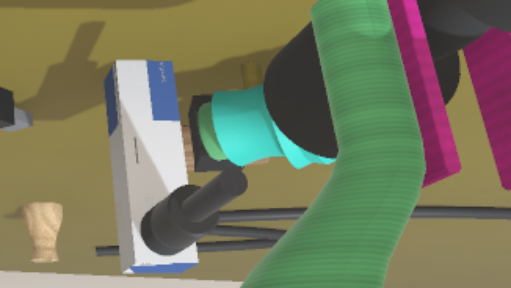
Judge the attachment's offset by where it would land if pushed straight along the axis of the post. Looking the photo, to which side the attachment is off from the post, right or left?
Left
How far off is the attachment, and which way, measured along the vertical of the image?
2.7 mm toward the bottom
